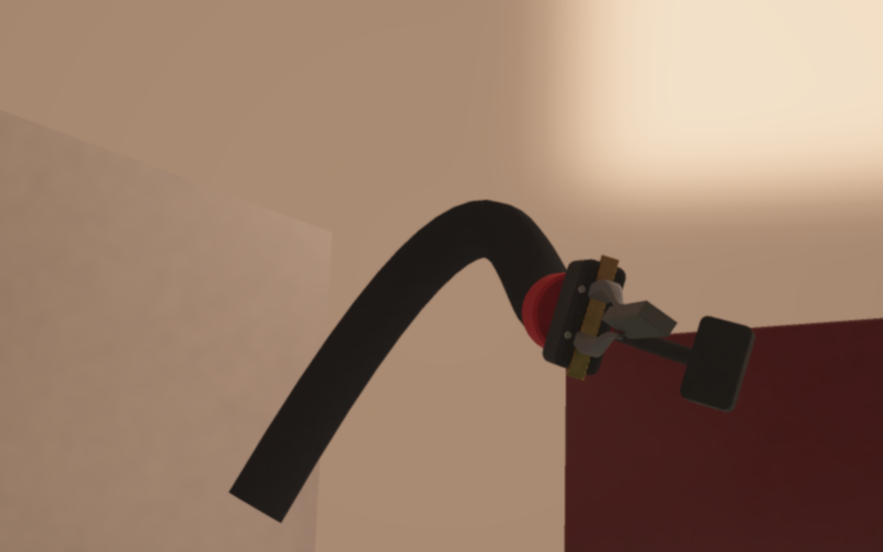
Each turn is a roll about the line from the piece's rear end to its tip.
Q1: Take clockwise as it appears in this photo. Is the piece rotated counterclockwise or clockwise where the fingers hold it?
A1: clockwise
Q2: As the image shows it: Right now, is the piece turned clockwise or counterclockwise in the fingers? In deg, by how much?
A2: clockwise, 18.6°
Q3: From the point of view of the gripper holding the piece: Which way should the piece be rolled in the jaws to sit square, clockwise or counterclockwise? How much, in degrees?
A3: clockwise, 18.6°
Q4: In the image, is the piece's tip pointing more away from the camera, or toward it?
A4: toward
